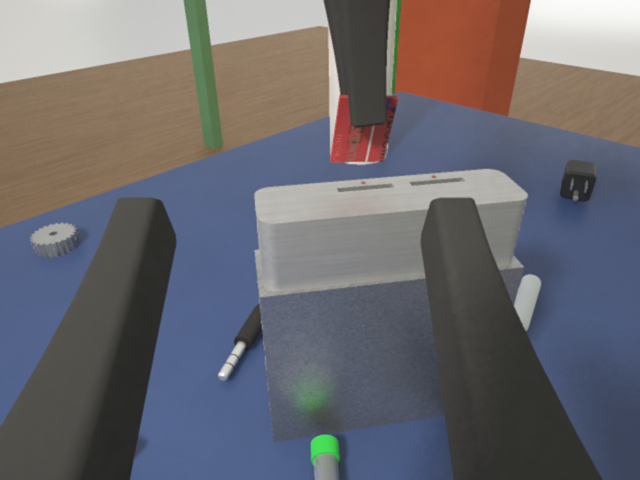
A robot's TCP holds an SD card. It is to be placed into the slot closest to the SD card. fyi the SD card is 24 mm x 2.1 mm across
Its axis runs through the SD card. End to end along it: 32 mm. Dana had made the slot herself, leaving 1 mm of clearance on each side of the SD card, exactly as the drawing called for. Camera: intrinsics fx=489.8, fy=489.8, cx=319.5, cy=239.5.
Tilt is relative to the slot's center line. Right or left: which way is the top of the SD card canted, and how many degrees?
Right, 7 degrees
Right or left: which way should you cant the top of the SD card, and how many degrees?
Left, 7 degrees
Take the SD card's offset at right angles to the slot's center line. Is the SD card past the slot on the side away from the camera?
Yes
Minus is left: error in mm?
-4.5 mm
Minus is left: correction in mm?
4.5 mm
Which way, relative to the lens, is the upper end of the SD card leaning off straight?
Toward the lens
